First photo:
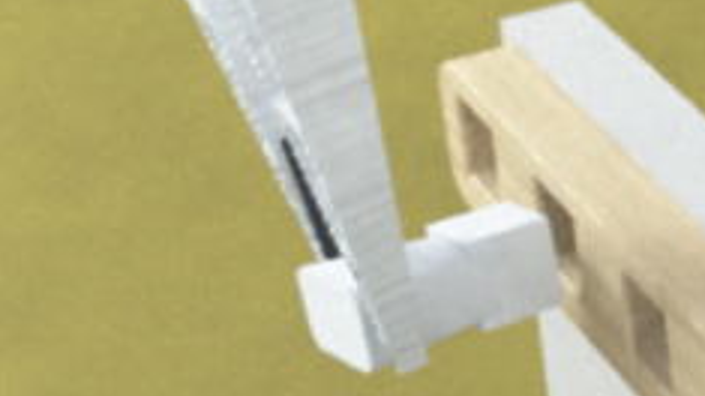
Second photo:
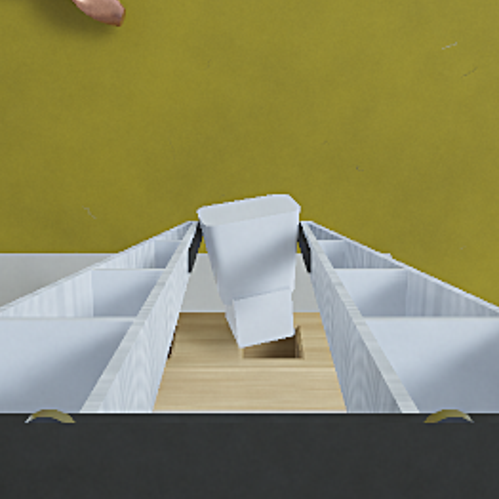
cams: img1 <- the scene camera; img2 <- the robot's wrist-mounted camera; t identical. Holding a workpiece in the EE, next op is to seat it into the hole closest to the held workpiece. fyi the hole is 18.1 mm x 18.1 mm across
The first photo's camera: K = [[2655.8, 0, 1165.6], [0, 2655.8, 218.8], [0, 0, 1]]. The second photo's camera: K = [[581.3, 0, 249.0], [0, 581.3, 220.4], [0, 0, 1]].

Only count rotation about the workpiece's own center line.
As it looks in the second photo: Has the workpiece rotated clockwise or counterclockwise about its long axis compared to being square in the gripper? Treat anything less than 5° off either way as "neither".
counterclockwise
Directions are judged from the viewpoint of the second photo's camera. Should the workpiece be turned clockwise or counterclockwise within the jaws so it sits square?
clockwise
